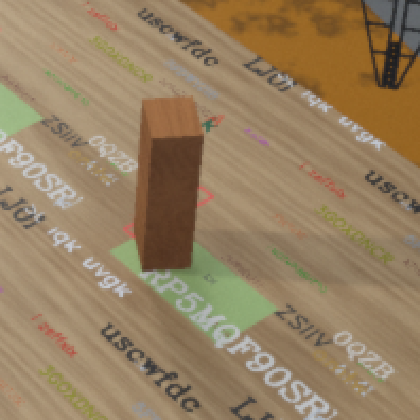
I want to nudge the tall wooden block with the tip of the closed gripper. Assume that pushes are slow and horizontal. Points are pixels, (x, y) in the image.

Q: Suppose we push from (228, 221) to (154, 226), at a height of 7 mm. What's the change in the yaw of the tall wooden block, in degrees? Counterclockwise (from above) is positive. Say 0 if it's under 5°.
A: 48
